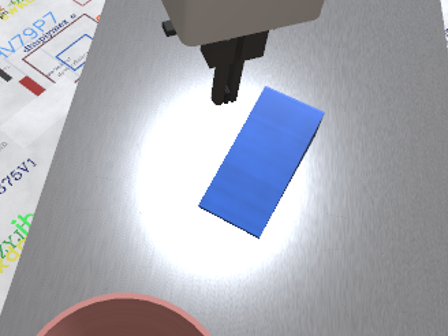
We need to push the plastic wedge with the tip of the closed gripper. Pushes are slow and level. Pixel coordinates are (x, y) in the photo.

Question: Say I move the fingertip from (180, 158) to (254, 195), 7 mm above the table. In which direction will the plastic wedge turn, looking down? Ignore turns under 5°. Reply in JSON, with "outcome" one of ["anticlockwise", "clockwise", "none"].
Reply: {"outcome": "anticlockwise"}
